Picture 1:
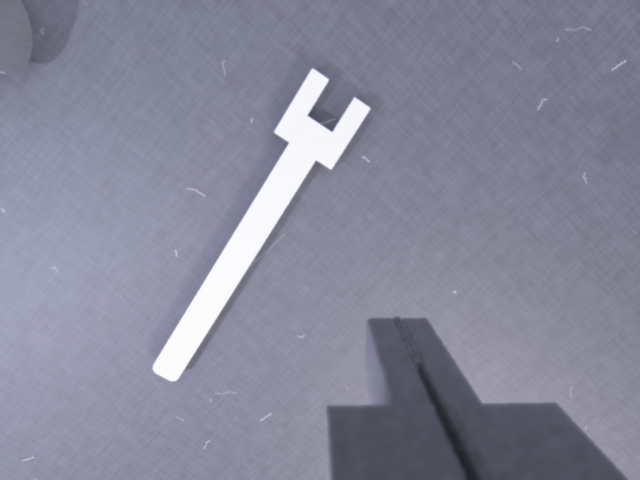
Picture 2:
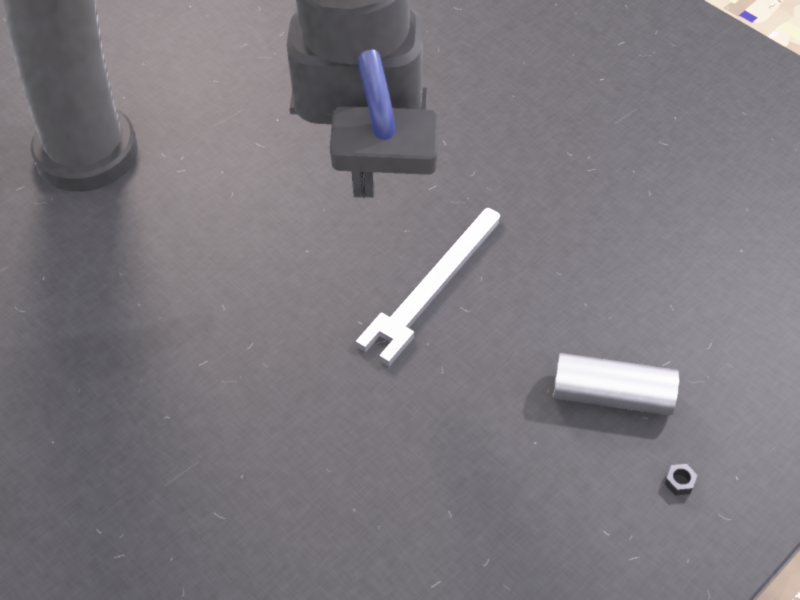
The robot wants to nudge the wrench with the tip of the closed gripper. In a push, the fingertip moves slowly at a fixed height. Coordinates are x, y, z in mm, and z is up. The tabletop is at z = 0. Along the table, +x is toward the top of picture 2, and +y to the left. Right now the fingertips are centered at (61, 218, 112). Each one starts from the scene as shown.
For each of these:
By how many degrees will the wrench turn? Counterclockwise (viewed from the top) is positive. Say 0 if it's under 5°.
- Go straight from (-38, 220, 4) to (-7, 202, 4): 0
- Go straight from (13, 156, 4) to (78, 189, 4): -27
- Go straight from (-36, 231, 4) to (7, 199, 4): 0
